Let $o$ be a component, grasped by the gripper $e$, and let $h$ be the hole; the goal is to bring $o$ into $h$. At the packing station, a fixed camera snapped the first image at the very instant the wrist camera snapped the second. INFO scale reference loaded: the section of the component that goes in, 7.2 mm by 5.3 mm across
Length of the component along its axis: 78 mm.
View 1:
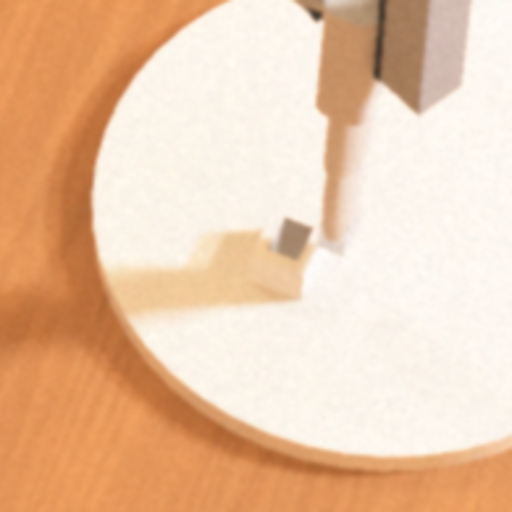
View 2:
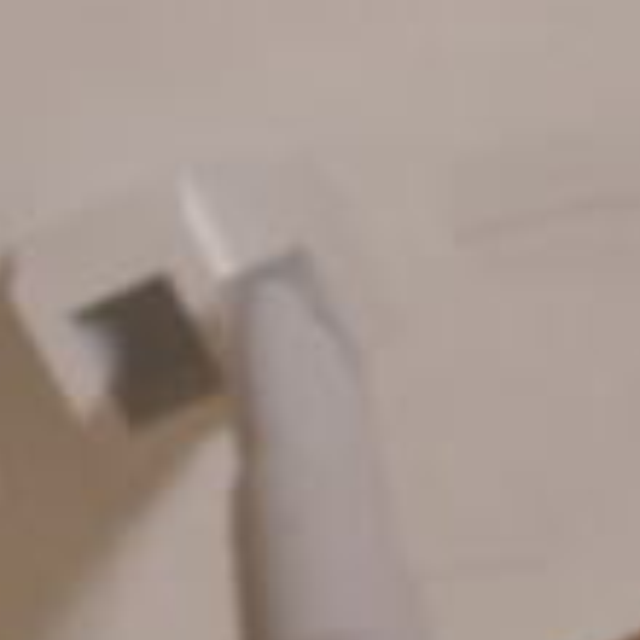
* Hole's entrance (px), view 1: (291, 238)
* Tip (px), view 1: (337, 238)
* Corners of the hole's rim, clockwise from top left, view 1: (284, 216), (315, 227), (298, 261), (267, 249)
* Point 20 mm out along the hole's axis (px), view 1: (296, 179)
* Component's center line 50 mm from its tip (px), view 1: (355, 81)
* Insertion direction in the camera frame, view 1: [0.00, 0.45, 0.89]
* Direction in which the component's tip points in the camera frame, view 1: [0.00, 0.45, 0.89]
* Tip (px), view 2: (289, 313)
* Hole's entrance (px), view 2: (148, 352)
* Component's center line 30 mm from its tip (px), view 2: (330, 583)
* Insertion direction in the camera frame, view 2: [-0.03, -0.31, 0.95]
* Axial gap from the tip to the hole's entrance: 5 mm
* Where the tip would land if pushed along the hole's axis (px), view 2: (283, 277)
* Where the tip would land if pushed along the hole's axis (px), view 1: (336, 252)
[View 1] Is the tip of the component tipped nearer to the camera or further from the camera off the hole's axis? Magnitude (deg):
0.0°
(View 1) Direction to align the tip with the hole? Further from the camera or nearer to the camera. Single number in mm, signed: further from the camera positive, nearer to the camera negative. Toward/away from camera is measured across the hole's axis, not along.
2
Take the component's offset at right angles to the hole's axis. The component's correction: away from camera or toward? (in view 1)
Away from the camera.
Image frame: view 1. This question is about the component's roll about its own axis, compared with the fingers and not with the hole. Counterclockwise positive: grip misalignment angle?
+25.5°
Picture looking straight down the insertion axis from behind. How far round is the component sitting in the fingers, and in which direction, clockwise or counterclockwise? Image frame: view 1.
25.5° counterclockwise
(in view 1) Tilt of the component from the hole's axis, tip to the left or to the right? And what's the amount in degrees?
0.0°
